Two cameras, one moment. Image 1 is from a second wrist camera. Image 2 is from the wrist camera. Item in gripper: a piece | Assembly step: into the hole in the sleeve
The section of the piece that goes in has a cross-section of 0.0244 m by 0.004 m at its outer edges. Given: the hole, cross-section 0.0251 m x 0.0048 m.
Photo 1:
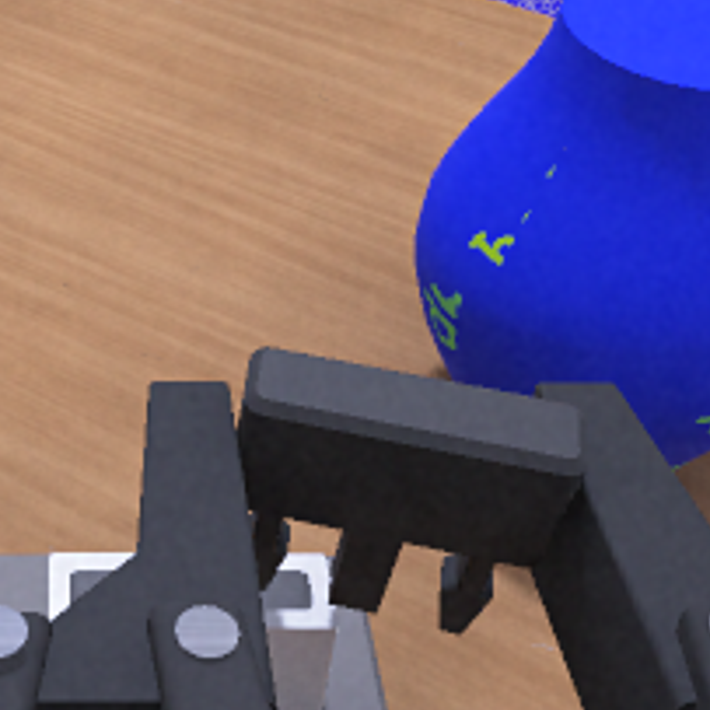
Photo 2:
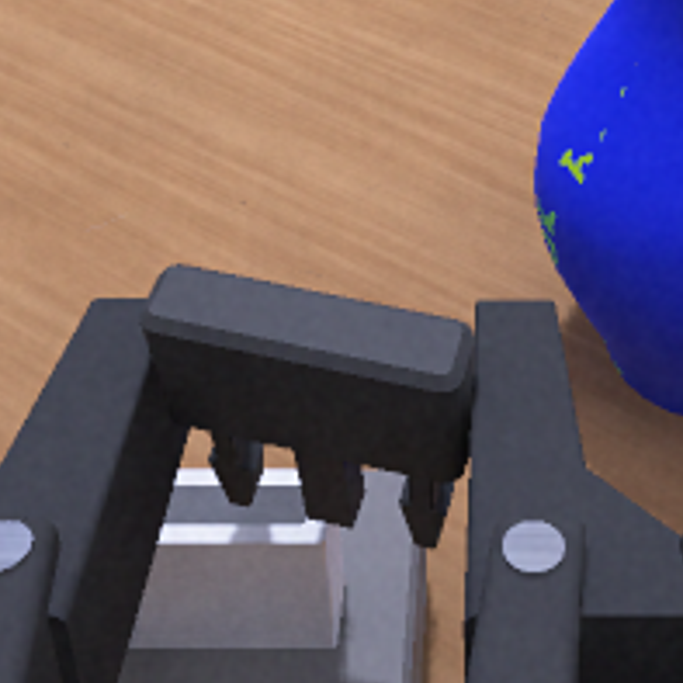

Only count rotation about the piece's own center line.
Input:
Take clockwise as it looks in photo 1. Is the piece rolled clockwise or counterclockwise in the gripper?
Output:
clockwise

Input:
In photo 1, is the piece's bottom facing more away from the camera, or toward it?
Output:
away

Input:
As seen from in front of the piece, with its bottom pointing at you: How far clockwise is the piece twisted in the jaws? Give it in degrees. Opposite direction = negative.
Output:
-13
